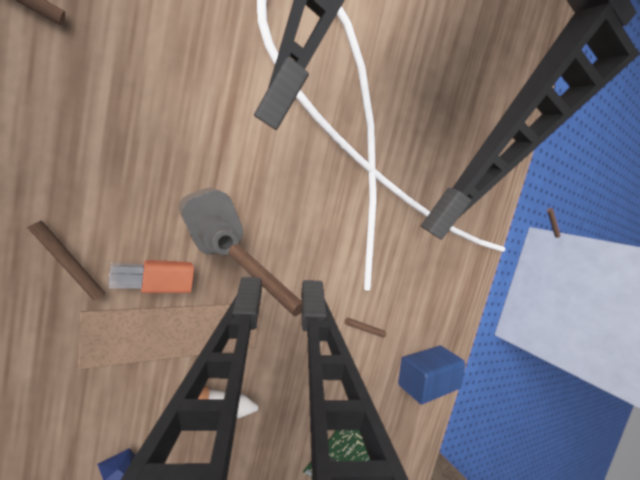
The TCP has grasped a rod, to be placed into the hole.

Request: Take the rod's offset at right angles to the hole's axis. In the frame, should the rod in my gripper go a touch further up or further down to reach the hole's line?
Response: up
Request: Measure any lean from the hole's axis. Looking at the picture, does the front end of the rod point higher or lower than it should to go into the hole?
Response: higher
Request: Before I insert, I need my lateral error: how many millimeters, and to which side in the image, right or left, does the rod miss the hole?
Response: 3 mm, right
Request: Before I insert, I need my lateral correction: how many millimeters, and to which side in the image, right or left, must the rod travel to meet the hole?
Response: 3 mm, left
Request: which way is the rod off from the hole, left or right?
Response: right
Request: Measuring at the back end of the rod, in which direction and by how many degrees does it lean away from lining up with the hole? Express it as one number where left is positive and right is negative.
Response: -17°
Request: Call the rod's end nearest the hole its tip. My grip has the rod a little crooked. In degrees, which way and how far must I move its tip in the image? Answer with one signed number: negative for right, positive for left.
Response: -17°
